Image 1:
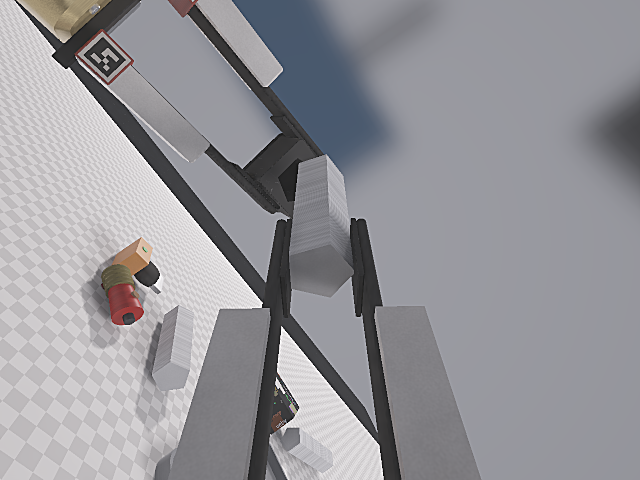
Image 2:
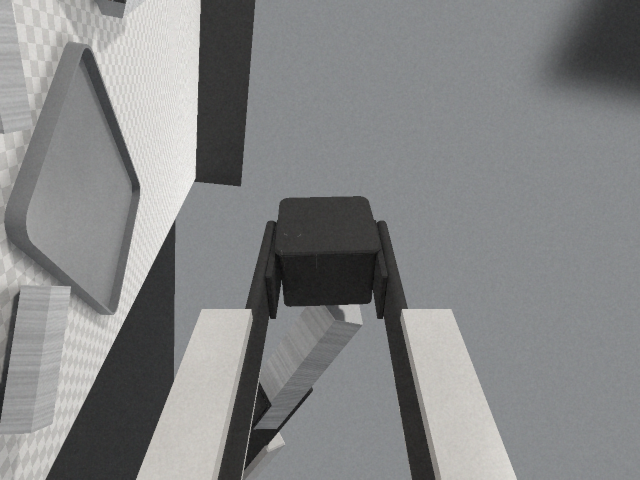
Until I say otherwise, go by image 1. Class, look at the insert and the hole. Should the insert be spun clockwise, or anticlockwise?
anticlockwise
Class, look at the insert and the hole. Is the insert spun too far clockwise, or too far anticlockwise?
clockwise
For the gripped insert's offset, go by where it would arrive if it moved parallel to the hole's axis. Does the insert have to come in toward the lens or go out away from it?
in
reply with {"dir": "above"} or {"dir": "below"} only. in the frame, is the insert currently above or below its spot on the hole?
{"dir": "above"}
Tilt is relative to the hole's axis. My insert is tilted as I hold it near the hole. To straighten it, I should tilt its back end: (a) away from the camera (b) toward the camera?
a
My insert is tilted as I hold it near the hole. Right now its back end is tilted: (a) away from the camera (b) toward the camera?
b
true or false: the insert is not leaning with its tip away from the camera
false
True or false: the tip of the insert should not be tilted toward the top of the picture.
True
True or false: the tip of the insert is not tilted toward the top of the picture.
False
